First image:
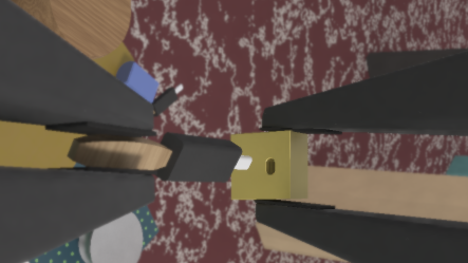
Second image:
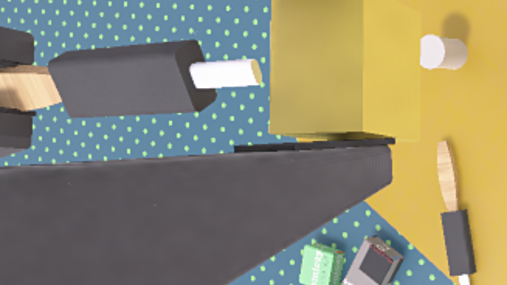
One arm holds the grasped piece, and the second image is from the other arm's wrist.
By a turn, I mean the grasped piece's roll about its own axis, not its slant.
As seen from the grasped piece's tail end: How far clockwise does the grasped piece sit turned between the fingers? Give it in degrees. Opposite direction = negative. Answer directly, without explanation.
31.7

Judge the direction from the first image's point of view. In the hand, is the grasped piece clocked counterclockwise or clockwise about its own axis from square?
clockwise
